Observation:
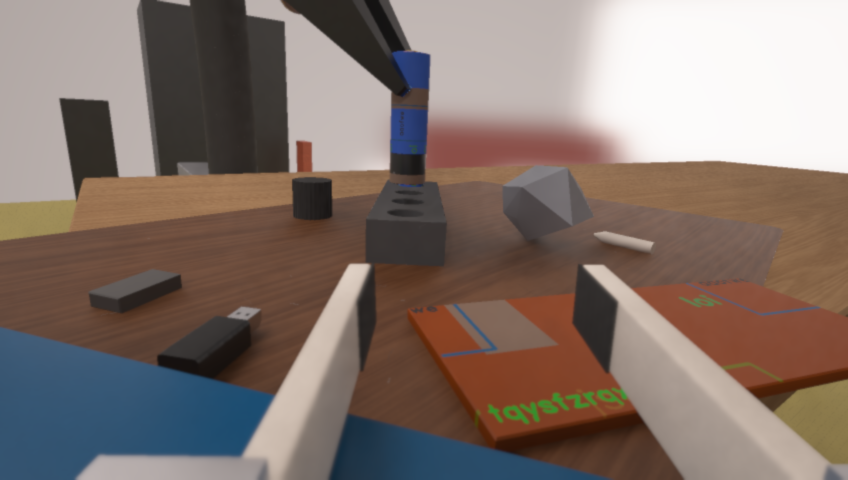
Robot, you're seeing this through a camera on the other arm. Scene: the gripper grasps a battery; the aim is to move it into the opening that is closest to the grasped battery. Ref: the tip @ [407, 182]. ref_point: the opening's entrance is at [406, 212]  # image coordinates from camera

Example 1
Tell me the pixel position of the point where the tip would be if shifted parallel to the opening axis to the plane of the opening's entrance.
[406, 212]

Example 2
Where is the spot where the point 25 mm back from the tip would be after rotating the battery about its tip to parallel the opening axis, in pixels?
[408, 138]

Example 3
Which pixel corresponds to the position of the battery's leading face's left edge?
[389, 181]

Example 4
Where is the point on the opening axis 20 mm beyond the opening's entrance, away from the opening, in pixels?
[407, 179]

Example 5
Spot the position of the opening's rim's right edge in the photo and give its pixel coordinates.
[424, 213]

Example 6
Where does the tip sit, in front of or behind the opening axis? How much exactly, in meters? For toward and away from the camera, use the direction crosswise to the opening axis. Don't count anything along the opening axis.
Hard to tell from this view: somewhere between 0.0020 m in front and 0.0100 m behind. A closer look or another angle would help.

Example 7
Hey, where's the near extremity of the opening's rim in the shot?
[406, 216]
